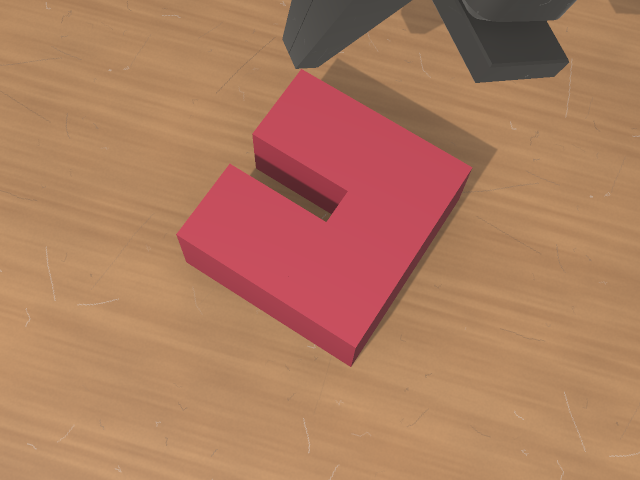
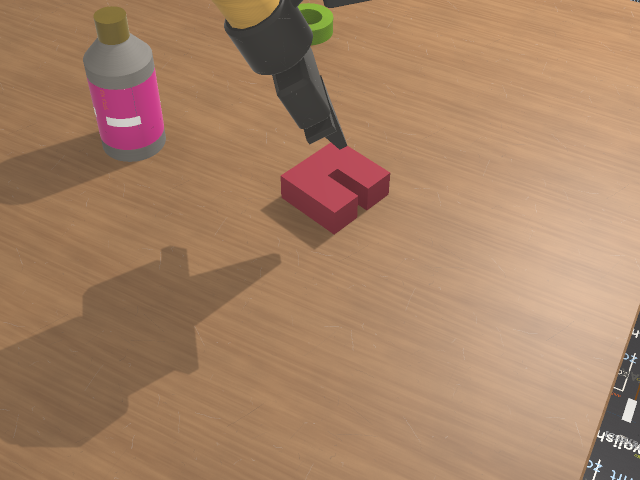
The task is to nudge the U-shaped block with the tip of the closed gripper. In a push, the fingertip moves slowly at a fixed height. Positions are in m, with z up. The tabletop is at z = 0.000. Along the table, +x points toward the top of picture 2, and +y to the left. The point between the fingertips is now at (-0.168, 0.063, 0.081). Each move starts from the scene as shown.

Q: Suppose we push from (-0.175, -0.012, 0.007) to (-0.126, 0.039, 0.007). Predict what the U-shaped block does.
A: It slides, and turns counterclockwise by about 35° (seen from above).

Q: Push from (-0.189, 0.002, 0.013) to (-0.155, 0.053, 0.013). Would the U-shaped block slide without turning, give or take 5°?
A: Yes.

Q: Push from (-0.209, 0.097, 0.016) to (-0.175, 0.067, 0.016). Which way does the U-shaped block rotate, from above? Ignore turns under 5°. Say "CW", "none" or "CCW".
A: CCW

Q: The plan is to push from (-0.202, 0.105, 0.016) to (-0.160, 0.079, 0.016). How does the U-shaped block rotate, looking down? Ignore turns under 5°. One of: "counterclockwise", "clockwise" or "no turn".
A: no turn

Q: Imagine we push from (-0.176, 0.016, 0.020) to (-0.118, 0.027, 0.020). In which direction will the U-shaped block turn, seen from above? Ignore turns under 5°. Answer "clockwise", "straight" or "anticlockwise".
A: anticlockwise

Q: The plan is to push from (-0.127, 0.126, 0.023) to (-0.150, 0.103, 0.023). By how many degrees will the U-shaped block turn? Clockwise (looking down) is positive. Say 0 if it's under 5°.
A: -14

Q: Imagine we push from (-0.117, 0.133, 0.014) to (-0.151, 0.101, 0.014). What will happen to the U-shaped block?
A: It slides, and turns counterclockwise by about 15° (seen from above).

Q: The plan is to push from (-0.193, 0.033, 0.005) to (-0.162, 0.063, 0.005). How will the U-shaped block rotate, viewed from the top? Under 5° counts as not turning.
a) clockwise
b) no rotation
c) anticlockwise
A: a

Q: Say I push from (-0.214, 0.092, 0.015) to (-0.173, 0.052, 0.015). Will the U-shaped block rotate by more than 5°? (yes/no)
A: yes

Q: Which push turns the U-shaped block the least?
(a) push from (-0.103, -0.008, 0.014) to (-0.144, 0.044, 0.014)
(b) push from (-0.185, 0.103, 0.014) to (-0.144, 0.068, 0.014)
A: (b)
